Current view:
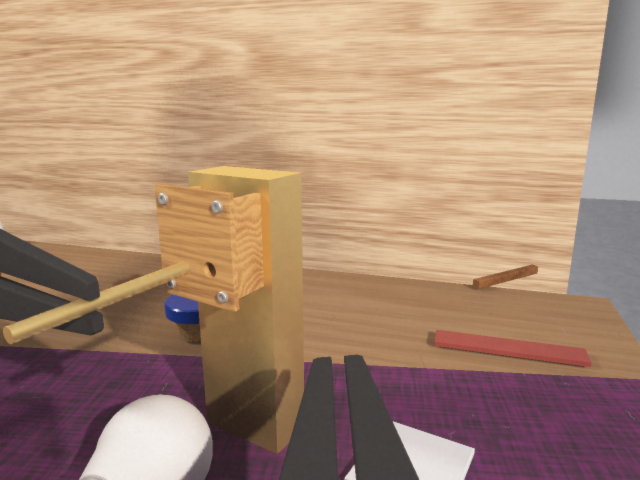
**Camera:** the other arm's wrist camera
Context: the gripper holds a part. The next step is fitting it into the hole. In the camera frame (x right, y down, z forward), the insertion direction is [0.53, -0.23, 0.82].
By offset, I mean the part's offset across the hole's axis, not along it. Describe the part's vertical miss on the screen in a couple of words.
Too far up

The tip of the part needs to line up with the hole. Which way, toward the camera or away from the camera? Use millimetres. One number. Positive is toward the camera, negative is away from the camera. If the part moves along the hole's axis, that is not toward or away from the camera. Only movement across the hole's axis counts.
-1.7
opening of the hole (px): (209, 270)
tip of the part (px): (185, 267)
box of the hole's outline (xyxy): [203, 262, 215, 278]
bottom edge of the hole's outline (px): (212, 278)
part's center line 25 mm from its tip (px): (131, 288)
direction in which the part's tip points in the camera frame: [0.53, -0.24, 0.81]
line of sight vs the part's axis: 50.8°
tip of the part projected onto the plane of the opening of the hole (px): (208, 259)
